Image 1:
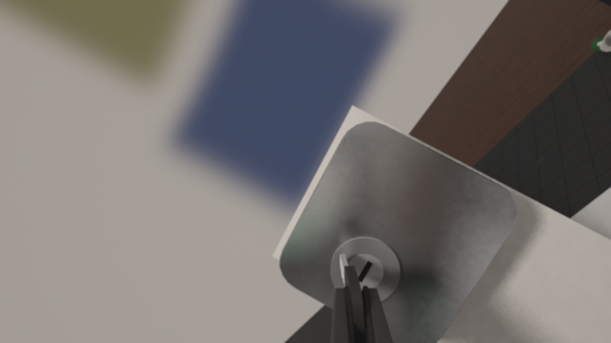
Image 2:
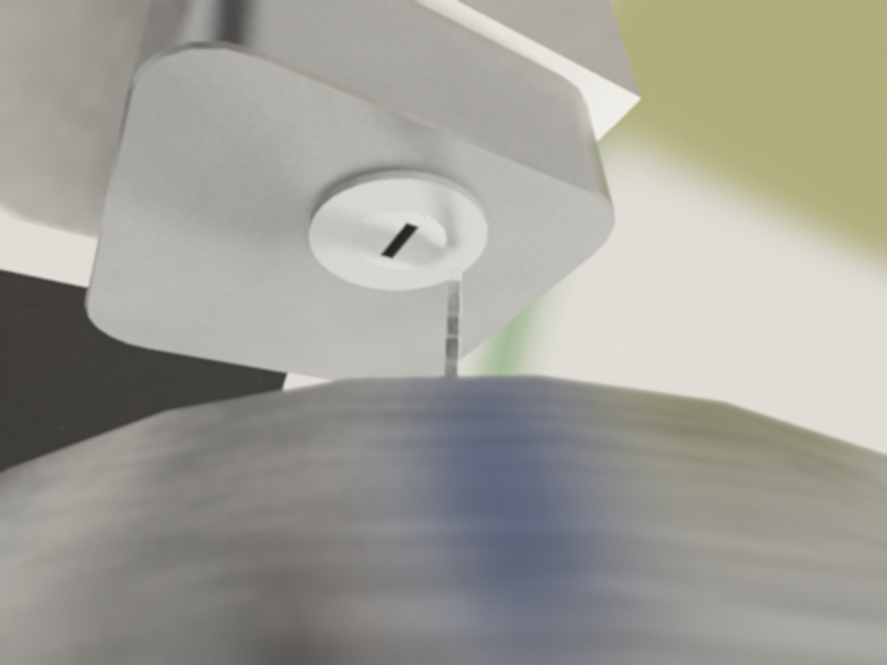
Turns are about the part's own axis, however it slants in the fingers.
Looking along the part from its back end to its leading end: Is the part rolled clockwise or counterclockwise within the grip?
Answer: Counterclockwise

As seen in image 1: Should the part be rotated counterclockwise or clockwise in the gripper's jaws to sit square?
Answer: Clockwise

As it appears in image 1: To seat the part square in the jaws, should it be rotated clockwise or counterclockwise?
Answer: Clockwise

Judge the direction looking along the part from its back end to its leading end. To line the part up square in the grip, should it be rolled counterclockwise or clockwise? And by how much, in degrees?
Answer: 4° clockwise
